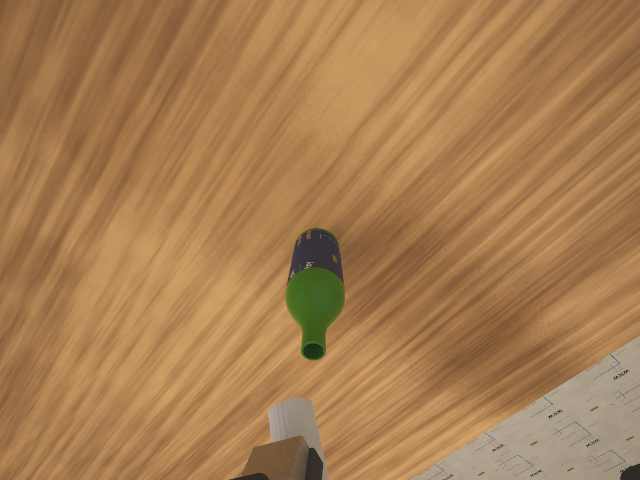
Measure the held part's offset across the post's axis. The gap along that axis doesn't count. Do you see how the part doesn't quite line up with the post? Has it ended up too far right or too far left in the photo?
It's ended up too far left.
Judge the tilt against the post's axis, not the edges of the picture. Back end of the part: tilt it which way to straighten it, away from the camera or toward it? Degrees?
Toward the camera, 15°
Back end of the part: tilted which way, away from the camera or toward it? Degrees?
Away from the camera, 15°
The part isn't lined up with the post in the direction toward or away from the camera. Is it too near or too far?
Too far
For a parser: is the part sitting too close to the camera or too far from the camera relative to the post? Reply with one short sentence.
It is too far from the camera.
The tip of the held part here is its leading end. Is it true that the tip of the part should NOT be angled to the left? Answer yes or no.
yes
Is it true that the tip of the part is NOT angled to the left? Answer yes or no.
no
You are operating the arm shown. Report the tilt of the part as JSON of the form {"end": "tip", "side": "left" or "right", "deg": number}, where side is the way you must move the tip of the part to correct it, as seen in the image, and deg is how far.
{"end": "tip", "side": "right", "deg": 15}
